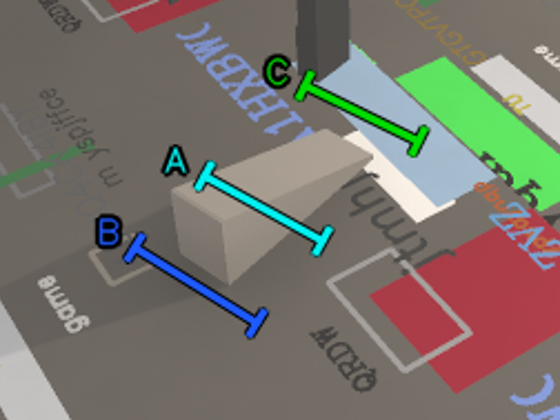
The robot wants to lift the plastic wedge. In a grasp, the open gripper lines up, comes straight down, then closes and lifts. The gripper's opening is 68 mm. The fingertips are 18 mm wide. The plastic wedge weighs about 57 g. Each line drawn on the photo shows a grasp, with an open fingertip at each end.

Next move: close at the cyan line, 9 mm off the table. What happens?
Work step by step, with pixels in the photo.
Open fingertips: [204, 175] and [322, 241]
Way in: clear.
The fingers overlap it by 21 mm from their tips.
Width at the pads: 29 mm
Once gripped, the pads press on it head-on.
Weight: about 57 g
Center of mass: [257, 201], 1 mm horizontally from the middle of where it's gripped
The pads can hold that.
Answer: It's held firmly, and lifts cleanly.
